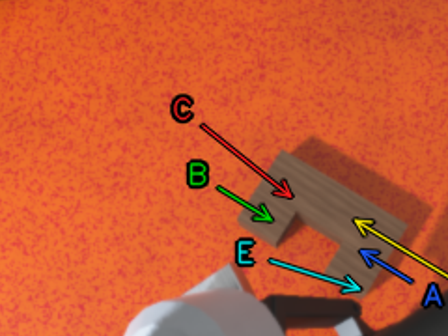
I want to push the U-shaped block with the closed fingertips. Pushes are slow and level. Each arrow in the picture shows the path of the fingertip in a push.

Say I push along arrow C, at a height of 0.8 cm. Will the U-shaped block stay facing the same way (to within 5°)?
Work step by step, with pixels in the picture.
The push goes from (202, 125) to (290, 196).
In the picture, it goes mostly right.
The center of mass is at (323, 221).
The push's line passes through the center of mass.
Pushing right, through the center of mass, slides it with almost no turn.
Answer: Yes
